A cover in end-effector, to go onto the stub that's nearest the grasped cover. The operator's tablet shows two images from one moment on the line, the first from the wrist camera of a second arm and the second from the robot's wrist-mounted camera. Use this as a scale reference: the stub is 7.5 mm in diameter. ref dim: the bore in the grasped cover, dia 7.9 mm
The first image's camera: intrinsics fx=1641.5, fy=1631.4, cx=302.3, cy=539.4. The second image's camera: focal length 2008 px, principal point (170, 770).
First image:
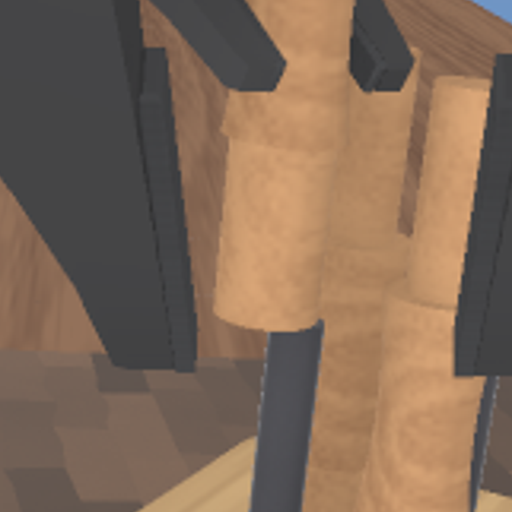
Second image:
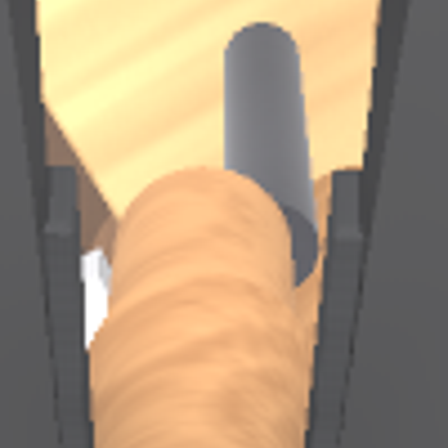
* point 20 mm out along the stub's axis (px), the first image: (314, 172)
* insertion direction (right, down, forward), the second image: [0.02, -0.59, 0.81]
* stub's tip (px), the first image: (297, 320)
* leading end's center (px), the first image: (265, 316)
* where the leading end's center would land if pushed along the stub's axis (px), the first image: (264, 323)
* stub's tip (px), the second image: (271, 249)
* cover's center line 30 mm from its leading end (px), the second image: (199, 425)

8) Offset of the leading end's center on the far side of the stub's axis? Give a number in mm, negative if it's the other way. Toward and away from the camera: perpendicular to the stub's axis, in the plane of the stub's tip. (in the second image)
-0.3

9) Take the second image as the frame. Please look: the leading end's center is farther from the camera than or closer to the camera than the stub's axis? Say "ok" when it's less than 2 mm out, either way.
ok

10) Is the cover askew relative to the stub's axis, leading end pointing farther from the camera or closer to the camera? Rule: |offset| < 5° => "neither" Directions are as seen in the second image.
neither
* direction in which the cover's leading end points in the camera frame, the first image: [-0.11, 0.91, 0.41]
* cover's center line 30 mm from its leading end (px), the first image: (290, 86)

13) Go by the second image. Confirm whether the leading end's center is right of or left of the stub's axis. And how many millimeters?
left, 5.3 mm
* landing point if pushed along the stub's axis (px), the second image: (203, 248)
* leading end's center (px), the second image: (202, 252)
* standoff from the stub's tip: 0.9 mm
